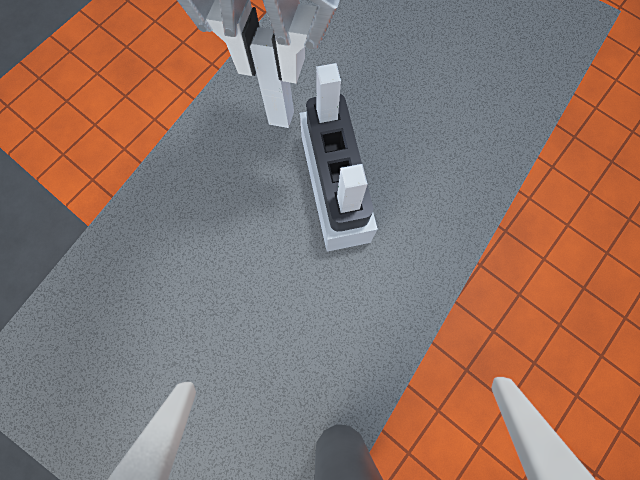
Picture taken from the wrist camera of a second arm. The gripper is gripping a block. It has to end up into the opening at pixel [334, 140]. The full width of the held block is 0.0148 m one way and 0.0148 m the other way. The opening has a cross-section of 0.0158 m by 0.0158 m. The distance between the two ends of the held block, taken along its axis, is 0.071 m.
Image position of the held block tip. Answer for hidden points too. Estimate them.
[281, 118]
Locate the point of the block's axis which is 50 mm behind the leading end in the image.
[271, 65]
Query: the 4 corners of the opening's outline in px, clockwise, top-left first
[322, 133], [341, 130], [345, 147], [326, 150]
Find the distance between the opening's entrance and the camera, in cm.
33.6 cm
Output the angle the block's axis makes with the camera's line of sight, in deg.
39°
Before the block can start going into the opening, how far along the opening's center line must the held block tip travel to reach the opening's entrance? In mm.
35.5 mm
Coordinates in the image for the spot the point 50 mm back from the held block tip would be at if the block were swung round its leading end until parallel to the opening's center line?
[274, 74]
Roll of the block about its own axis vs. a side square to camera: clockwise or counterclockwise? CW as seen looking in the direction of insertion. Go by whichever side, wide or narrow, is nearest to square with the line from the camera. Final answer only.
clockwise
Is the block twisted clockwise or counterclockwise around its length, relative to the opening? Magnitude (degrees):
clockwise, 26°
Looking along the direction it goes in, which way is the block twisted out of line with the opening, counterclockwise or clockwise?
It's twisted 26° clockwise out of line.
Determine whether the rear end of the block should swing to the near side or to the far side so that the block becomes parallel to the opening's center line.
near side
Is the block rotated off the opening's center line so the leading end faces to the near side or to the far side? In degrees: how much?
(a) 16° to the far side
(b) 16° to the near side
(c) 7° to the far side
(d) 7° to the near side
d
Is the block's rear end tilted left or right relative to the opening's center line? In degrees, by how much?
left, 2°
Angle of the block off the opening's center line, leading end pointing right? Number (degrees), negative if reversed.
2
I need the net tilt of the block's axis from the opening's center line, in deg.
7°
